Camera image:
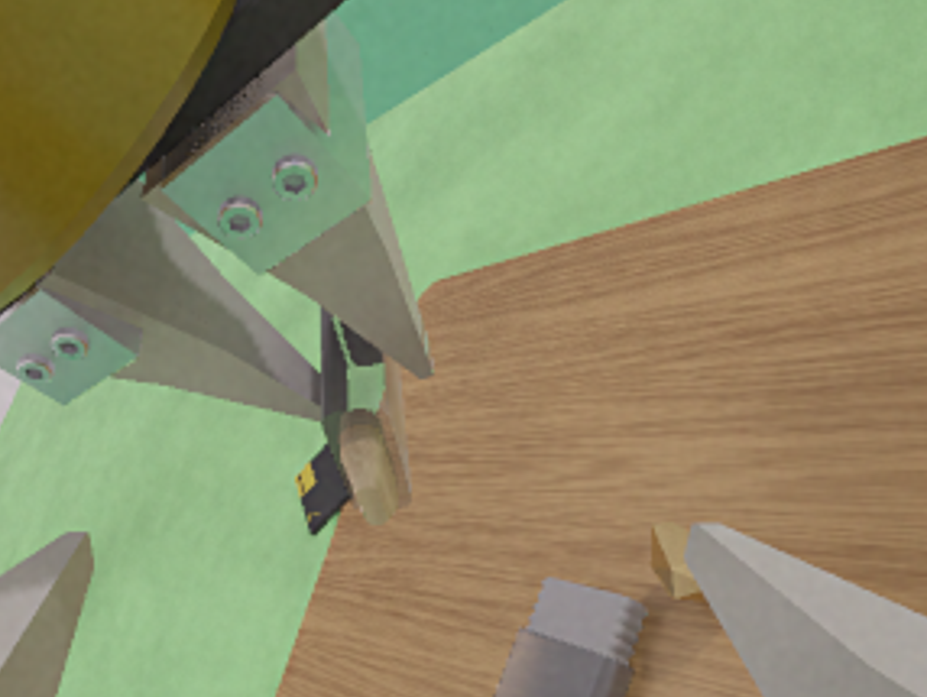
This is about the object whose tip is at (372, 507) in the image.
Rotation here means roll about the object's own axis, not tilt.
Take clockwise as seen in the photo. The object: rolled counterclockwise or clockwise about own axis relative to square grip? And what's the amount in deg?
Clockwise, 25°

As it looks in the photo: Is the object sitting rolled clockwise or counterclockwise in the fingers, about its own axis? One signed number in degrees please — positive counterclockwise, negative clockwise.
-25

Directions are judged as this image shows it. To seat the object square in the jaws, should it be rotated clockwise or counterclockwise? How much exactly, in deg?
Counterclockwise, 25°

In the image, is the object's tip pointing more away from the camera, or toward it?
Toward
